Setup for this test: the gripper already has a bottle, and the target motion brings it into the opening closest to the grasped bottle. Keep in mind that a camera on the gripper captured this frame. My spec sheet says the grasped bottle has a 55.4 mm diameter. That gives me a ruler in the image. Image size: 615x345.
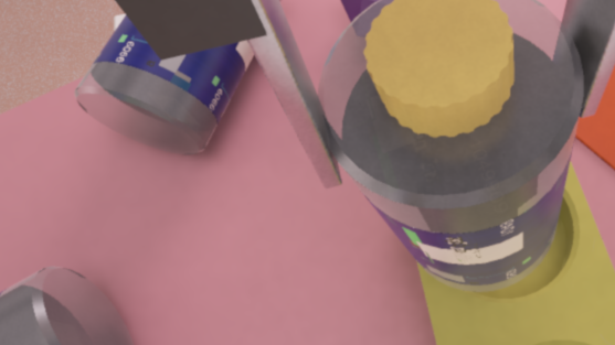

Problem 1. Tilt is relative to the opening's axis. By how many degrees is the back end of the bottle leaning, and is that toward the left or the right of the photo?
6.1°, toward the left.
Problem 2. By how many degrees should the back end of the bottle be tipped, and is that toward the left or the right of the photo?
6.1°, toward the right.
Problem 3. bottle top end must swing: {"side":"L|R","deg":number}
{"side":"R","deg":6.1}
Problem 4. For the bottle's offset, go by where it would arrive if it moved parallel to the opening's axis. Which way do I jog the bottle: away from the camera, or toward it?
away
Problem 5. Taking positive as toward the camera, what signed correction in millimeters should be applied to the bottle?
-6 mm
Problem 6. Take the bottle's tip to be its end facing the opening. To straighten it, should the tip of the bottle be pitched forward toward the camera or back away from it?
The tip should be pitched forward toward the camera.
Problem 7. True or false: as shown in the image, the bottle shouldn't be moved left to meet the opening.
True
